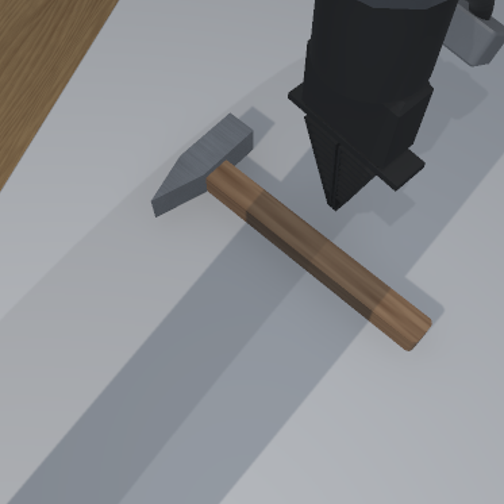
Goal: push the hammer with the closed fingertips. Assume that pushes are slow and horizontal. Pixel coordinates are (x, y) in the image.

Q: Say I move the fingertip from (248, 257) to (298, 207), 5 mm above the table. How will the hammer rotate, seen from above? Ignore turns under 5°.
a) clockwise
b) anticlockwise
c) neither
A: b
